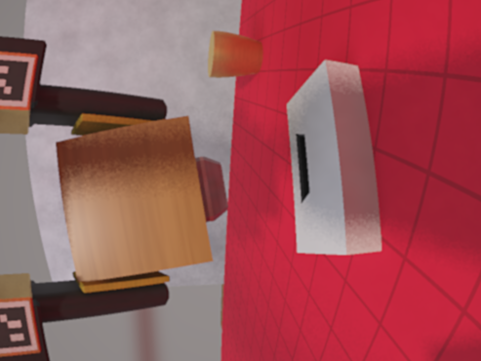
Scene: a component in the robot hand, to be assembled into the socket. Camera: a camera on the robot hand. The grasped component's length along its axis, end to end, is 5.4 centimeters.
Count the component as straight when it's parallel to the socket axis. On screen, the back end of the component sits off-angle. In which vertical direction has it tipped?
Down
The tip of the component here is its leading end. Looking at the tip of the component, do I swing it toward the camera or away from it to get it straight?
Away
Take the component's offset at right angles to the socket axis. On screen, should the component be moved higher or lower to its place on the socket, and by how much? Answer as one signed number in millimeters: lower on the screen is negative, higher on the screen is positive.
+8 mm
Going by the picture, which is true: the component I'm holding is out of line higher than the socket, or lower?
lower
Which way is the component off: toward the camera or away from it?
Away from the camera, 6 mm.
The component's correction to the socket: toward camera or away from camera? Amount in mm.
Toward camera, 6 mm.
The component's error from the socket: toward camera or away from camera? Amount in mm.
Away from camera, 6 mm.
